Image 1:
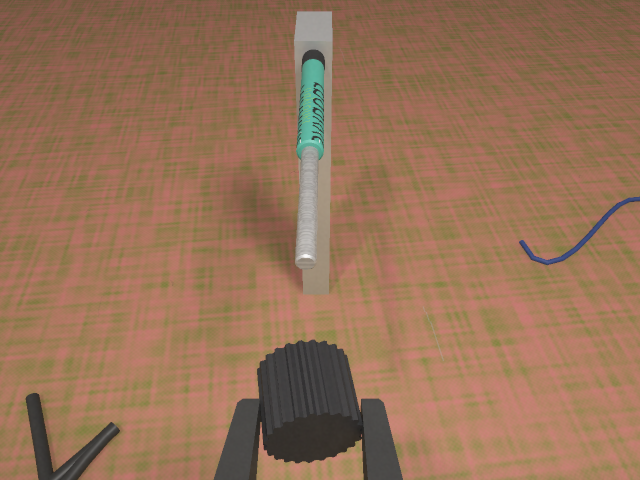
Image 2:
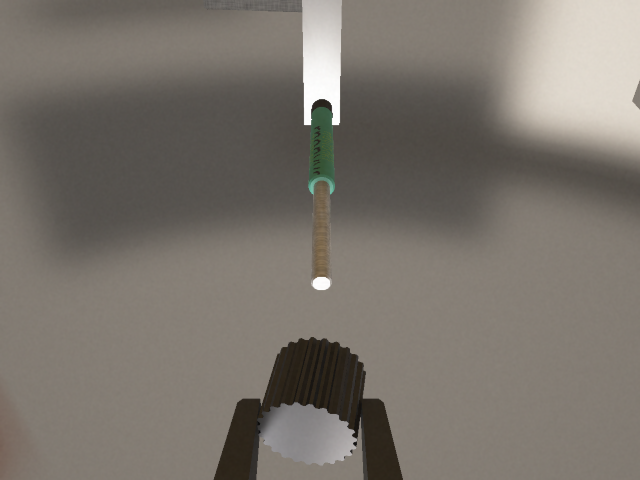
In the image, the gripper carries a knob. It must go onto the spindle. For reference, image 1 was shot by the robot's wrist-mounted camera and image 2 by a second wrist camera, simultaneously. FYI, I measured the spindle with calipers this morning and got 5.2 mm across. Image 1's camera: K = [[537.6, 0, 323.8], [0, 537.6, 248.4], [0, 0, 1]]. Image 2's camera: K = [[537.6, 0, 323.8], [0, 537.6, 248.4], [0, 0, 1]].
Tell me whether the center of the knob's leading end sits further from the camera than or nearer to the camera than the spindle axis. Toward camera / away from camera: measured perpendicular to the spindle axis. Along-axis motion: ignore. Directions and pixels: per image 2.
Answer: nearer
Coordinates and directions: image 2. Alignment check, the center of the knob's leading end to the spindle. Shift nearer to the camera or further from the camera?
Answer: further
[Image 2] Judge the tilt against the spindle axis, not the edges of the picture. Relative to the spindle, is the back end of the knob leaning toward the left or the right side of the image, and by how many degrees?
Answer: Toward the left side, 9 degrees
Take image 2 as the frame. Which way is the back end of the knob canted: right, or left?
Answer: It's canted left.
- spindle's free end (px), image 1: (305, 263)
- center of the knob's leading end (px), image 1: (302, 367)
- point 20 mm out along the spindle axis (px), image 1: (303, 331)
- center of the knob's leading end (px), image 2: (320, 369)
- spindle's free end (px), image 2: (321, 283)
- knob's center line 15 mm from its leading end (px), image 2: (306, 433)
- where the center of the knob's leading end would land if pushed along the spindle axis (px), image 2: (320, 279)
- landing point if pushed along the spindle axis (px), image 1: (306, 267)
